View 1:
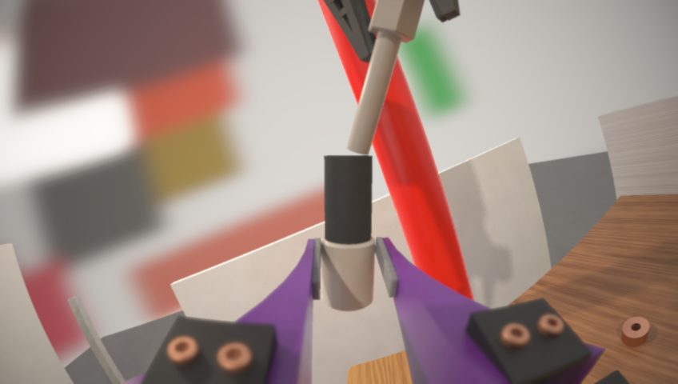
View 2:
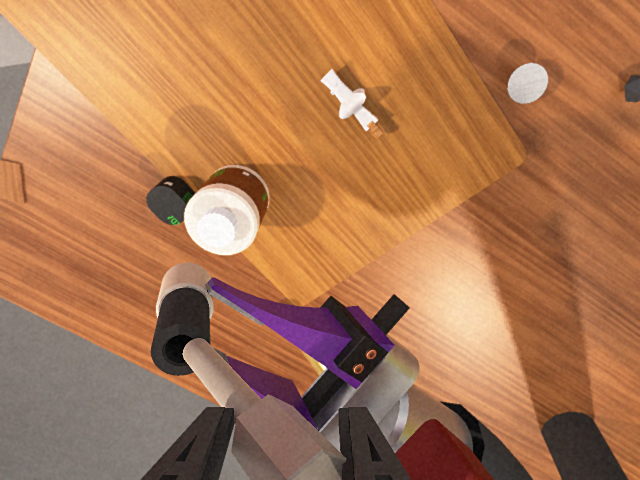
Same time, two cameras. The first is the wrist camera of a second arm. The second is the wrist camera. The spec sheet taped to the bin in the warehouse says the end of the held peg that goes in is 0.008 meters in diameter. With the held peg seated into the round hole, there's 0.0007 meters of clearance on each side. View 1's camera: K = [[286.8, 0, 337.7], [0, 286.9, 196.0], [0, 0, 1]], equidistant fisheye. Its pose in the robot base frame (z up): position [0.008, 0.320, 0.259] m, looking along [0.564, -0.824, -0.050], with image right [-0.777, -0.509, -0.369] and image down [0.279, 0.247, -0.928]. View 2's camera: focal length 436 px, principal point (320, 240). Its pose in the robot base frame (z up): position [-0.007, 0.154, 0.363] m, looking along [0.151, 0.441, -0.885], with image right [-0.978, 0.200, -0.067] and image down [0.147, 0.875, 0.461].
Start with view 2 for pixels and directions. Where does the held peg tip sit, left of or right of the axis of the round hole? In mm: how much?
Right, 4.3 mm

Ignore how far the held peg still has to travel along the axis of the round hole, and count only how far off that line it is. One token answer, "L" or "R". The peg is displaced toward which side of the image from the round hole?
R

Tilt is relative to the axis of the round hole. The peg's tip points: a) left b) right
a

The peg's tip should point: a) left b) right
b

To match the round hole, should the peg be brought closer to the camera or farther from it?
Farther

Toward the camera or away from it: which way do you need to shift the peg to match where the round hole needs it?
Away

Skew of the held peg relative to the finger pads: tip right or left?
Left
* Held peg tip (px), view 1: (357, 150)
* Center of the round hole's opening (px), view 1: (348, 155)
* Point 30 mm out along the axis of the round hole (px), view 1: (347, 73)
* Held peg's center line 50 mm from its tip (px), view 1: (397, 10)
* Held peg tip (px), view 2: (196, 350)
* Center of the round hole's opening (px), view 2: (181, 350)
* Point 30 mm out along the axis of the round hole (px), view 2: (175, 413)
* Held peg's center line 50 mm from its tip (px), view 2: (282, 451)
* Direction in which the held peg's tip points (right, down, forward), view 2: [-0.58, -0.22, 0.78]
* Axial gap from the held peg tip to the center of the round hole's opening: 1.6 mm
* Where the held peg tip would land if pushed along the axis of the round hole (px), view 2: (196, 348)
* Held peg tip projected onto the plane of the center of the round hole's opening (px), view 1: (357, 155)

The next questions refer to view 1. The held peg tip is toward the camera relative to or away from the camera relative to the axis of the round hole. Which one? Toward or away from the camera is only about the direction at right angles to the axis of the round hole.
Toward

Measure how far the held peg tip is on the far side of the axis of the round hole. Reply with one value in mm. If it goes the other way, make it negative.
-2.9

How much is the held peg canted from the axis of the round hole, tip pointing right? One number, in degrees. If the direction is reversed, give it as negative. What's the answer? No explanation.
-15

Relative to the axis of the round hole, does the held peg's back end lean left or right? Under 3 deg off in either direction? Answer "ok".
Right
